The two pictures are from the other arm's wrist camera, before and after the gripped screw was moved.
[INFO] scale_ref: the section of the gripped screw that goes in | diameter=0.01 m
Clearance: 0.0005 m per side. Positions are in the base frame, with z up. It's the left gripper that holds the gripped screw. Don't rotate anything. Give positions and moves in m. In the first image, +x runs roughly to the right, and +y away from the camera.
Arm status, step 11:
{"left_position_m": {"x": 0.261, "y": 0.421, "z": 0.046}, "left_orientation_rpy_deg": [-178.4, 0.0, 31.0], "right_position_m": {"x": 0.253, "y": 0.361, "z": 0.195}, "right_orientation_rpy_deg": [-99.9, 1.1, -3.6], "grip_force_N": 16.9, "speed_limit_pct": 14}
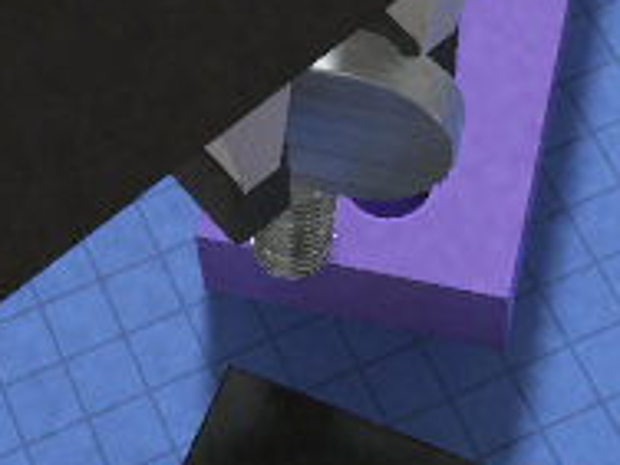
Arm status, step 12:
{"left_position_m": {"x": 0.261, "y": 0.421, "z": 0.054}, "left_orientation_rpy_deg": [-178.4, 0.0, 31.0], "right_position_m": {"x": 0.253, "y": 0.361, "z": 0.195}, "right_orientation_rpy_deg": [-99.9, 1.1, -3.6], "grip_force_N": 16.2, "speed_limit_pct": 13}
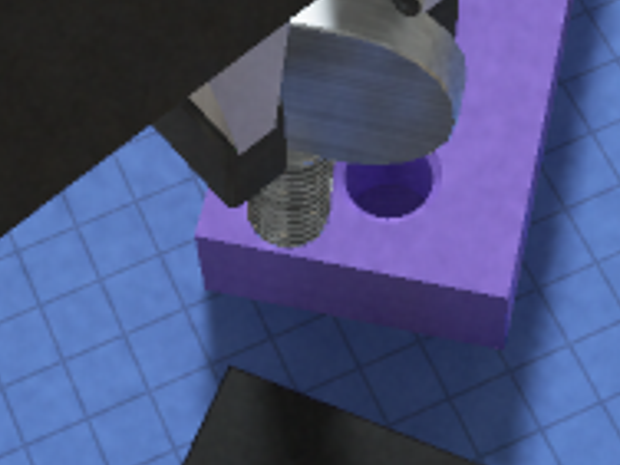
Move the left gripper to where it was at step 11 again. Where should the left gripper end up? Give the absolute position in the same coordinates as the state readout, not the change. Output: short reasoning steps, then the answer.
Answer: Now at {"x": 0.261, "y": 0.421, "z": 0.054}
Move by {"x": 0.000, "y": 0.000, "z": -0.008}
x: 0.261 + 0.000 = 0.261
y: 0.421 + 0.000 = 0.421
z: 0.054 - 0.008 = 0.046
Final answer: {"x": 0.261, "y": 0.421, "z": 0.046}
